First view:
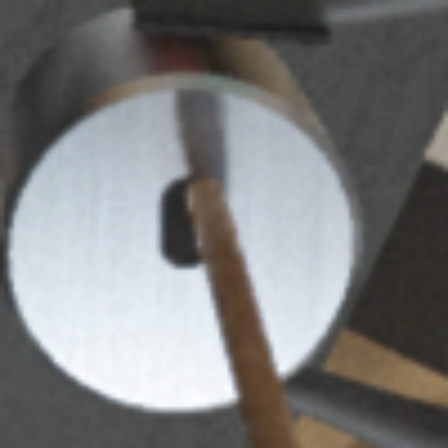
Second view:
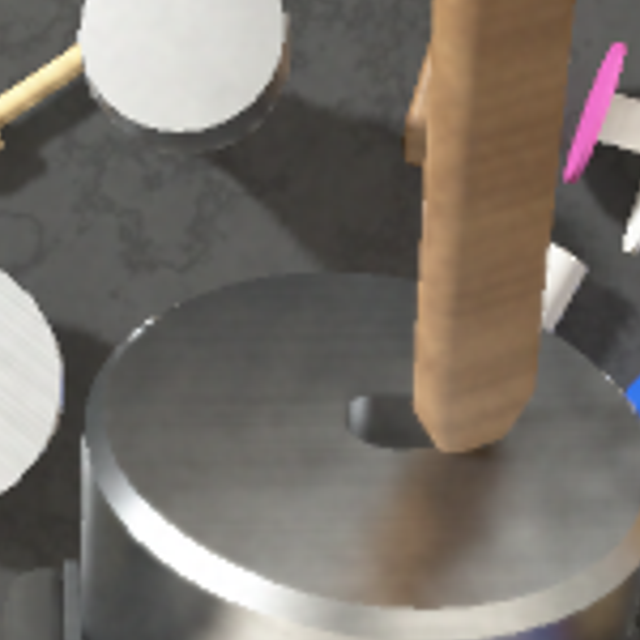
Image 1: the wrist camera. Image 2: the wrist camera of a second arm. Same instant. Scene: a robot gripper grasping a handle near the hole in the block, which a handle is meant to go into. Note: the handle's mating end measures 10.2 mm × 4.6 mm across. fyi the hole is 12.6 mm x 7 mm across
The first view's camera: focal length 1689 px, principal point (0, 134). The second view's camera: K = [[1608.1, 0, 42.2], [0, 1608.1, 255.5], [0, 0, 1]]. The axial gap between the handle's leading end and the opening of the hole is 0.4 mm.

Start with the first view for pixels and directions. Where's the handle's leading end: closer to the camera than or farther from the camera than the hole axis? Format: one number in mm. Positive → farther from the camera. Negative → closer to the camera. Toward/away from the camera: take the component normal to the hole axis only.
-2.3
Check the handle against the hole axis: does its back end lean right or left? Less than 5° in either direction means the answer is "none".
none
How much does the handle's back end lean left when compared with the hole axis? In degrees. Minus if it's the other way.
+1
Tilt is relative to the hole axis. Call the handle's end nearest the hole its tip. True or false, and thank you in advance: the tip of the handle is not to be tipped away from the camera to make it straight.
False
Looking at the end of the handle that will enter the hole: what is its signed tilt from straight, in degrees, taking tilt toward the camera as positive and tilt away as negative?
5°
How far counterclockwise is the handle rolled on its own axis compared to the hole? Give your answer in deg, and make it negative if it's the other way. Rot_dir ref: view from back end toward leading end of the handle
+20
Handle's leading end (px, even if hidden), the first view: (208, 200)
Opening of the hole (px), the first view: (187, 223)
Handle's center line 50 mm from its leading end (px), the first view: (268, 422)
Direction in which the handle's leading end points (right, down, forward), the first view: [0.00, -0.40, 0.92]
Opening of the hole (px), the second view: (422, 421)
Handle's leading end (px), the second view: (470, 435)
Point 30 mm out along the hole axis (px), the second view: (478, 86)
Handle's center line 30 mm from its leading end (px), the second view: (497, 99)
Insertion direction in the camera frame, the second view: [0.00, 0.84, 0.54]
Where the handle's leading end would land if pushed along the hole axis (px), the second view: (470, 439)
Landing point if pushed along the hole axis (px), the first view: (207, 198)
